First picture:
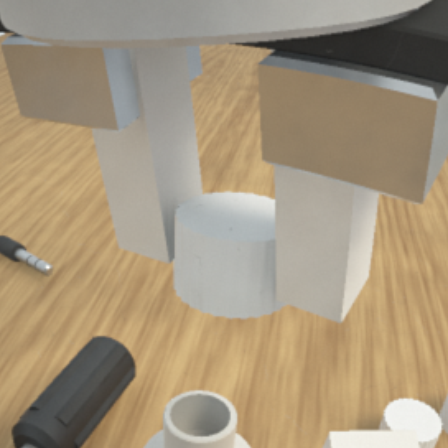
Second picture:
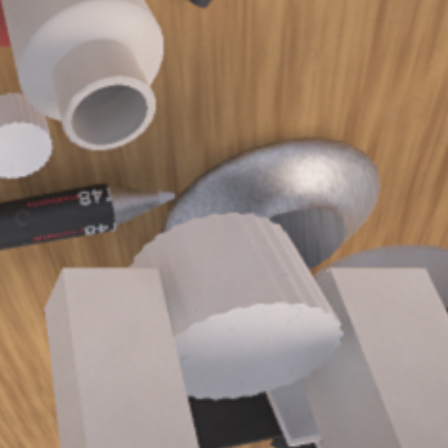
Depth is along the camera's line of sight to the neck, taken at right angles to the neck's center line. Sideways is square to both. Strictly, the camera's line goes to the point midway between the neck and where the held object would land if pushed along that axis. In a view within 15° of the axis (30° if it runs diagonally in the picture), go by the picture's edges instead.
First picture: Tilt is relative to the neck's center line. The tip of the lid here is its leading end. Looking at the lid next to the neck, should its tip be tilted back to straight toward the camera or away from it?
Its tip should be tilted back away from the camera.
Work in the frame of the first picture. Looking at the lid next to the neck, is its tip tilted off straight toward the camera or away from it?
Its tip is tilted off toward the camera.
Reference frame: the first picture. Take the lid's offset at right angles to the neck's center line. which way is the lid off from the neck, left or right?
right
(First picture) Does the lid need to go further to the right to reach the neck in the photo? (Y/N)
N
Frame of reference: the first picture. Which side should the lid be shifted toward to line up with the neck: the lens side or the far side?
the far side
